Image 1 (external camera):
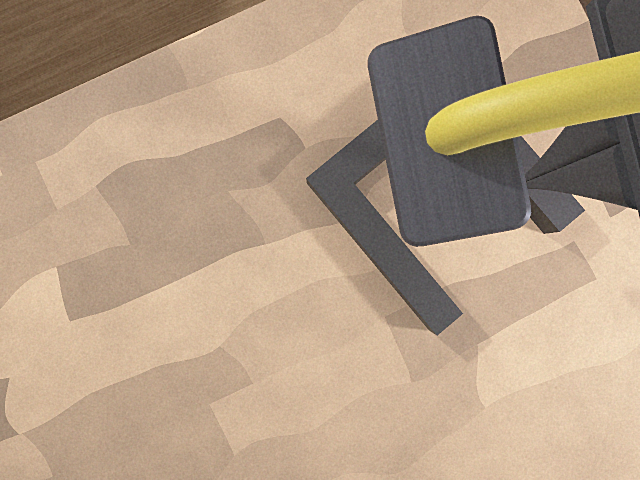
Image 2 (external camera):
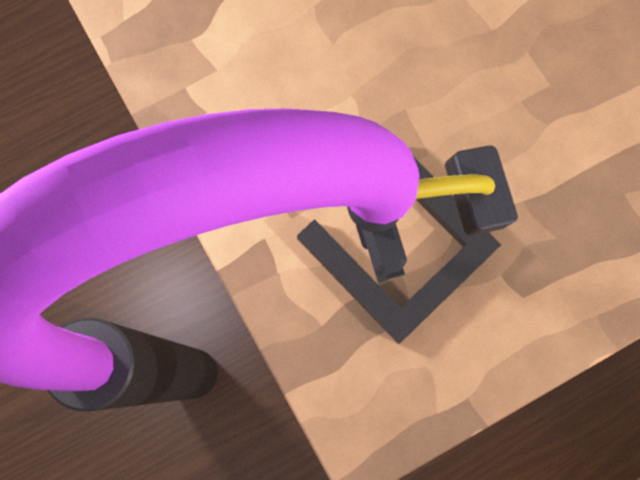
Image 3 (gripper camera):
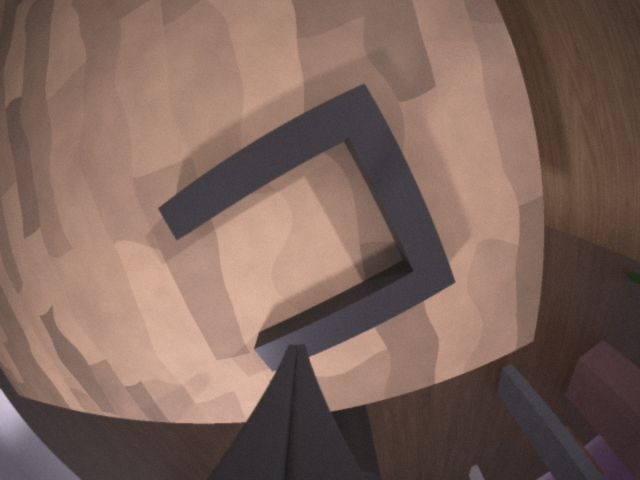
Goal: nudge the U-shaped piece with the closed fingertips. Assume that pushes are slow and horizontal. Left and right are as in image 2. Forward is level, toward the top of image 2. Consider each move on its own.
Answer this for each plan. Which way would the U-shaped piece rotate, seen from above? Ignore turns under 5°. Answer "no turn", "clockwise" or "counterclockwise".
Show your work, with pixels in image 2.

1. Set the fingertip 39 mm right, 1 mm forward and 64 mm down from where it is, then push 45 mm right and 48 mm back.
Center of mass: (408, 252)
Path: (400, 243) to (446, 291)
Looking along the push, its line passes 1 mm left of the center of mass.
That leaves almost no lever to turn it.
Answer: no turn

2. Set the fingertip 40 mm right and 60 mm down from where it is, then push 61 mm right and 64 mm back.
Center of mass: (408, 252)
Path: (401, 243) to (464, 308)
Looking along the push, its line passes 1 mm left of the center of mass.
That leaves almost no lever to turn it.
Answer: no turn

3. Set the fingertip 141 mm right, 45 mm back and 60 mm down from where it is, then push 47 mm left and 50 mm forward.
Center of mass: (408, 252)
Path: (504, 289) to (455, 239)
Looking along the push, its line passes 43 mm right of the center of mass.
Pushing on the right turns it counterclockwise.
Answer: counterclockwise

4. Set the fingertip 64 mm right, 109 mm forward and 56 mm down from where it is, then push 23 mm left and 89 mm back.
Center of mass: (408, 252)
Path: (424, 137) to (402, 223)
Looking along the push, its line passes 12 mm right of the center of mass.
Pushing on the right turns it counterclockwise.
Answer: counterclockwise

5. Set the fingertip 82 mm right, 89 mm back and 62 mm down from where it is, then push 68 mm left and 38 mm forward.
Center of mass: (408, 252)
Path: (445, 333) to (374, 294)
Looking along the push, its line passes 53 mm left of the center of mass.
Pushing on the left turns it clockwise.
Answer: clockwise
